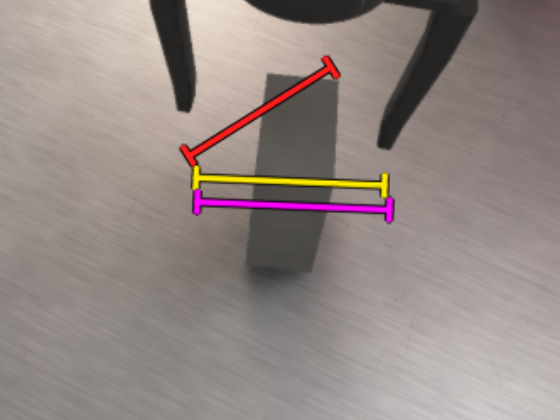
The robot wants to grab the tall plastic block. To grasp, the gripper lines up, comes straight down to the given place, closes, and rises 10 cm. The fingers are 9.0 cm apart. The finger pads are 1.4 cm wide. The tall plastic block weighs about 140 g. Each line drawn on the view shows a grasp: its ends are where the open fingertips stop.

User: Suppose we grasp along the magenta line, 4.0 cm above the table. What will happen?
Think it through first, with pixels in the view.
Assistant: Open fingertips: (197, 201) and (389, 209)
Way in: clear.
The fingers overlap it by 4.0 cm from their tips.
Width at the pads: 3.3 cm
Once gripped, the pads press on it head-on.
Weight: about 140 g
Center of mass: (289, 176), 1.7 cm horizontally from the middle of where it's gripped
The pads can hold that.
Answer: It's held firmly, and lifts cleanly.
